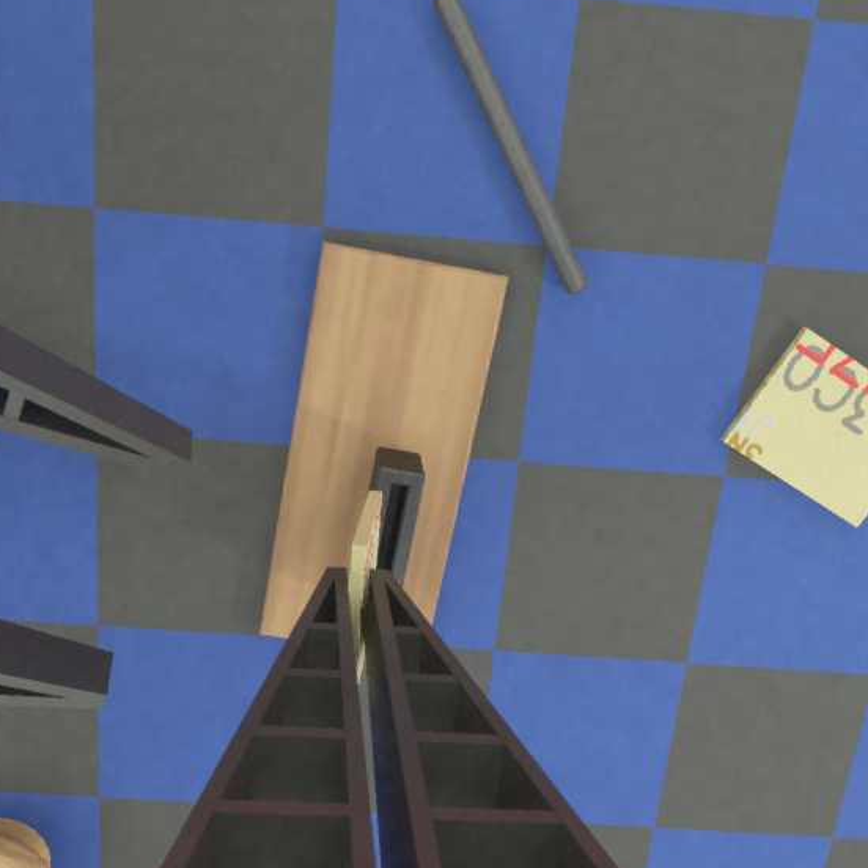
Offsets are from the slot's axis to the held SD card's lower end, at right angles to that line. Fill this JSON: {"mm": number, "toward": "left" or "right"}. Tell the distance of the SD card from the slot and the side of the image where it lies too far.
{"mm": 3, "toward": "left"}
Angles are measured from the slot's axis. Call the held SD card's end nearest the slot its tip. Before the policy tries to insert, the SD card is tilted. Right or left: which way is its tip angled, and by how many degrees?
Right, 5 degrees
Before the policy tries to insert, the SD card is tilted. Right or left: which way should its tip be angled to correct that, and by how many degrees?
Left, 5 degrees
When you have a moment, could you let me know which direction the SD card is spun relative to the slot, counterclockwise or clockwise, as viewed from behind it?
Counterclockwise
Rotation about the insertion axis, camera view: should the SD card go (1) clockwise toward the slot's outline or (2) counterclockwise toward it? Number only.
1
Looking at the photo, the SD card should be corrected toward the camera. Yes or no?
No
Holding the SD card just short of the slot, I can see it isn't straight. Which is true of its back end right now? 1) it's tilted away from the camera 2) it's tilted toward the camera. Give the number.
2
